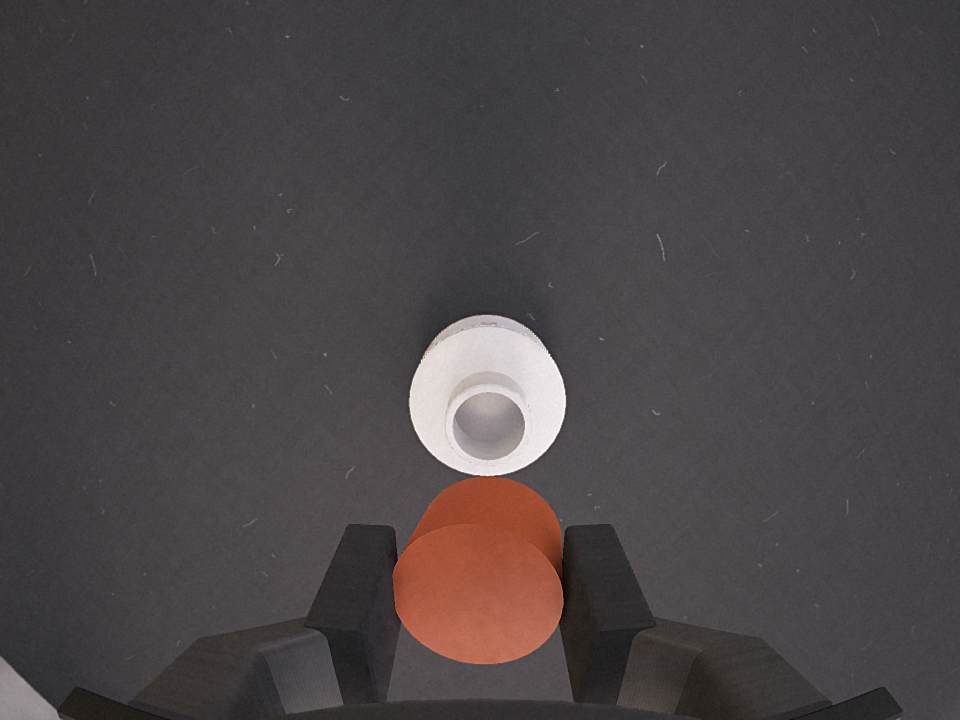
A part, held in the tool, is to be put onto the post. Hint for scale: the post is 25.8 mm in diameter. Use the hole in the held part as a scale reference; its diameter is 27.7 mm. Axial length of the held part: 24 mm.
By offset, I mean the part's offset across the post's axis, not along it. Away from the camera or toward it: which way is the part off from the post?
away

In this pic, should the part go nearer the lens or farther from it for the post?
Nearer

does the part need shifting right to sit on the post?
yes

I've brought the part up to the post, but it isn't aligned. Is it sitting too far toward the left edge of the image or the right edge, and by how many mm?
The left edge, 0.6 mm

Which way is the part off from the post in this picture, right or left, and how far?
Left, 0.6 mm

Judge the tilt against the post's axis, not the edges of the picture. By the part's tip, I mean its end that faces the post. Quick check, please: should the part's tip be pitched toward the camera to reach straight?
Yes

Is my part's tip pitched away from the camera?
Yes.

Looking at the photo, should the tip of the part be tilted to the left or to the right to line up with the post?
To the left.
